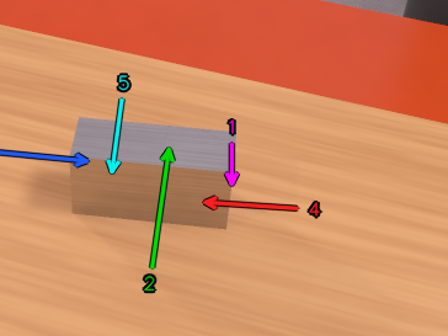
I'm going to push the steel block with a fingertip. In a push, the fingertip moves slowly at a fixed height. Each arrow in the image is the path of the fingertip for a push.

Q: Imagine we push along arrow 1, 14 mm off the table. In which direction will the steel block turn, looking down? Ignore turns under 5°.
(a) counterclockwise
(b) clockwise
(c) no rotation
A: b
